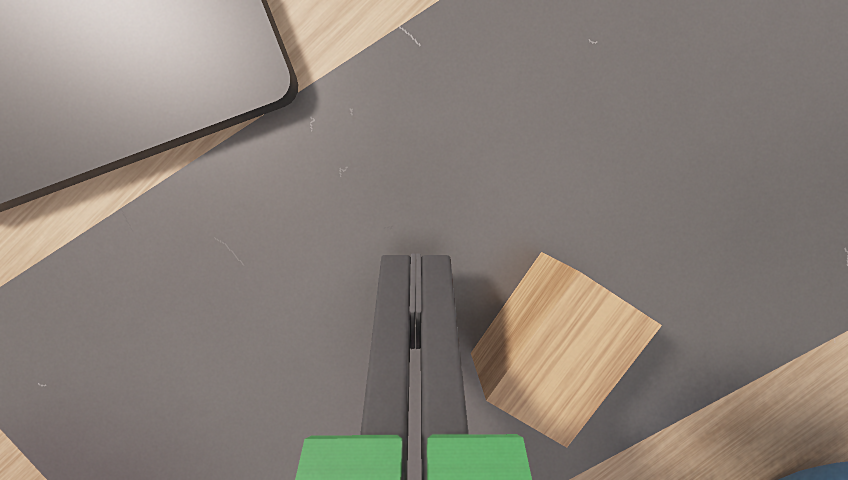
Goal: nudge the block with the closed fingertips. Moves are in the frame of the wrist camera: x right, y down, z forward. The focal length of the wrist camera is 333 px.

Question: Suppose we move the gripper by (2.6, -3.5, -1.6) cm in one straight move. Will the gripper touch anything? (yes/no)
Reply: no

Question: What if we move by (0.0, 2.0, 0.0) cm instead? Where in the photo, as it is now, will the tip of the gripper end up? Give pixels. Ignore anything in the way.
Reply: (415, 323)

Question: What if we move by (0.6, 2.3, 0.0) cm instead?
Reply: (431, 330)

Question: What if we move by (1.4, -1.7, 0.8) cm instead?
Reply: (448, 232)
